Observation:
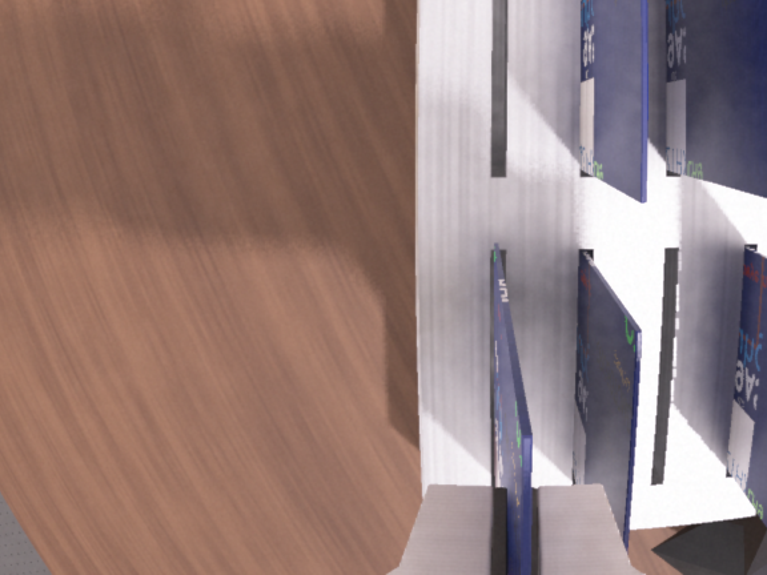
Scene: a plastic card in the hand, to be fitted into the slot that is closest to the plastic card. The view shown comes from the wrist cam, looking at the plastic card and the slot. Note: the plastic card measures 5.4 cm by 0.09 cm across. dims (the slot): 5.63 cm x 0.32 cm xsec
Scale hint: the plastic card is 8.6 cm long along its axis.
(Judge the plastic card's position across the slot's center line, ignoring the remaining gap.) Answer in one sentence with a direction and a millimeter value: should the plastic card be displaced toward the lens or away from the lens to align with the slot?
It should be displaced 2.6 mm away from the lens.
